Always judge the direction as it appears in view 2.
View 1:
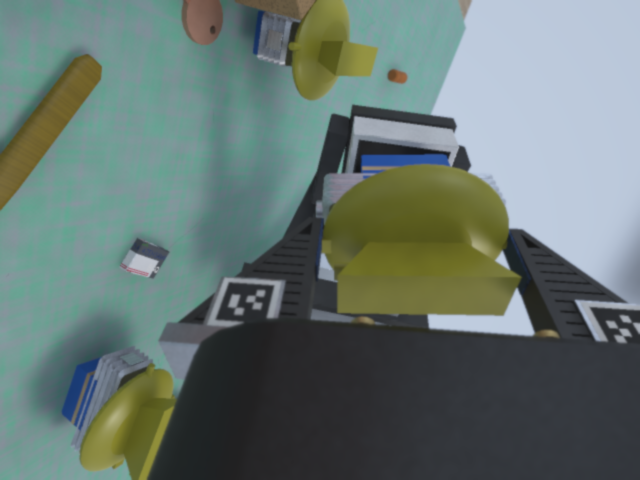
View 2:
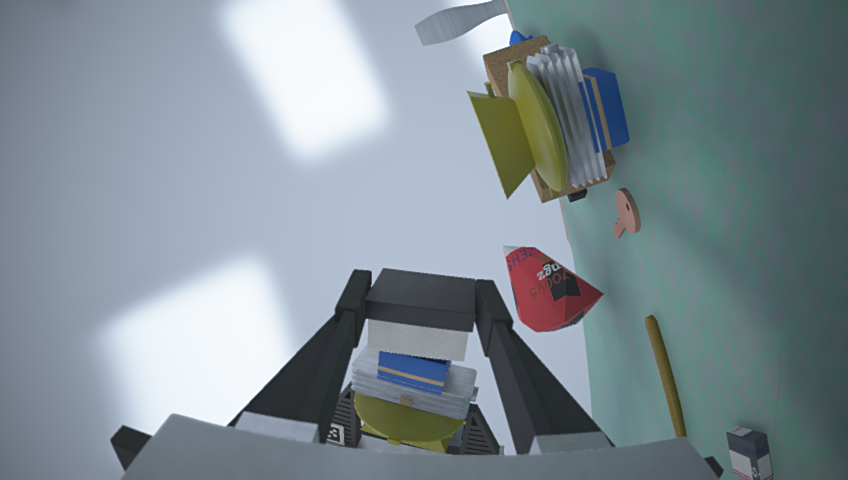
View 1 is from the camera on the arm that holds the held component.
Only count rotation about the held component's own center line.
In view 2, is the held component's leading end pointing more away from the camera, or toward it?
Toward

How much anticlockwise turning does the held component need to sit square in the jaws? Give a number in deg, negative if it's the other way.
+1.8
